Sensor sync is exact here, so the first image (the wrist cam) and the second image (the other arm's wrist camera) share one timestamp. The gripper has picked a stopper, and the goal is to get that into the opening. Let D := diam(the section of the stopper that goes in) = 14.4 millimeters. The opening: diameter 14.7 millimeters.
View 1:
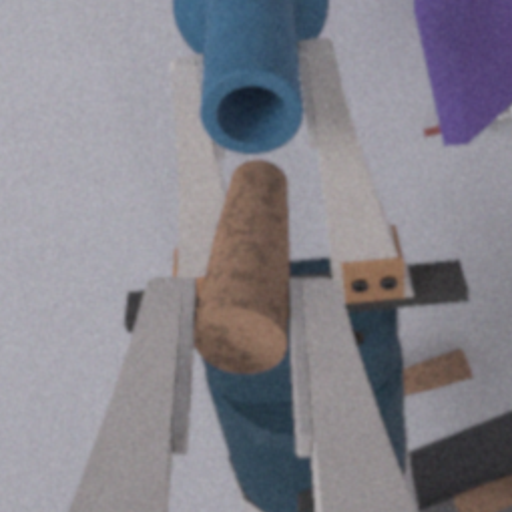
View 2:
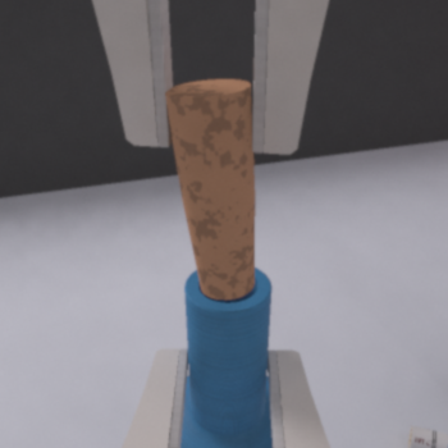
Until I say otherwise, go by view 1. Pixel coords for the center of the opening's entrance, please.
(251, 115)
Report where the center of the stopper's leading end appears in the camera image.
(259, 182)
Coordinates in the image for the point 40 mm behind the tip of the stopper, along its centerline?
(240, 334)
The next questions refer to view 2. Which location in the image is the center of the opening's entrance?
(228, 284)
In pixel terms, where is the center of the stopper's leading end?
(227, 284)
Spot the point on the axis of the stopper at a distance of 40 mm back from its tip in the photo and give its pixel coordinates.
(208, 96)
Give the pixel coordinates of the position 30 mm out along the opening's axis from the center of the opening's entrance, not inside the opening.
(228, 170)
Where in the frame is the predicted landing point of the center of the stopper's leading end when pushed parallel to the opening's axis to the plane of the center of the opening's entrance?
(227, 313)
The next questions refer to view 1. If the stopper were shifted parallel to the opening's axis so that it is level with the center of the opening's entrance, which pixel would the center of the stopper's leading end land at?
(258, 157)
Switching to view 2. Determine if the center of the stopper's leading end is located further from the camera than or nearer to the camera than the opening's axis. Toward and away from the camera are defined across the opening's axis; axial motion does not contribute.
Nearer
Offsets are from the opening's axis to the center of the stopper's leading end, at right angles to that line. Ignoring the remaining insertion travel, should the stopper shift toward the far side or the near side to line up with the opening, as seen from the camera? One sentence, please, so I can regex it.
It should shift toward the far side.
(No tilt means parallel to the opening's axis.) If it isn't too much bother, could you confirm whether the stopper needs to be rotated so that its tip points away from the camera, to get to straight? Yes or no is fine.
Yes
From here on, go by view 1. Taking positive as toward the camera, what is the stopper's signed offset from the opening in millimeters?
-11.2 mm
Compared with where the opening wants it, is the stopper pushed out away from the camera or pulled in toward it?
Pushed out
